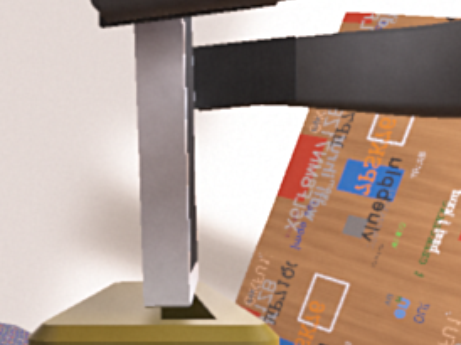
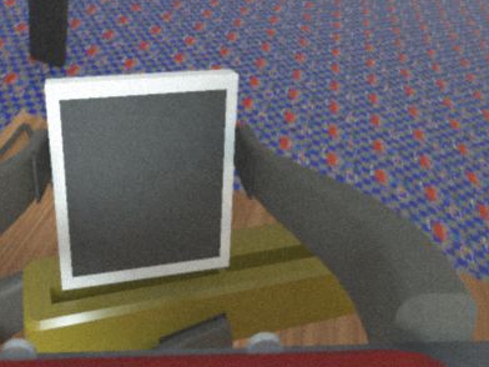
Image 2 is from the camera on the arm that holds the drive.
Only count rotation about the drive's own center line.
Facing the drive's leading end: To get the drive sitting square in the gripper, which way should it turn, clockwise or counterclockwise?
Counterclockwise
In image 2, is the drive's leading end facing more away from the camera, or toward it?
Away
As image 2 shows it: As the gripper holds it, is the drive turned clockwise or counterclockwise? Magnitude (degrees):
Counterclockwise, 10 degrees
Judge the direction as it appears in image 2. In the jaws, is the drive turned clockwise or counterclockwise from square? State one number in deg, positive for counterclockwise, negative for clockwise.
10
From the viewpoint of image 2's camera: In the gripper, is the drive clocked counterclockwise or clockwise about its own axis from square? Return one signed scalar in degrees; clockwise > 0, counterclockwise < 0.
-10
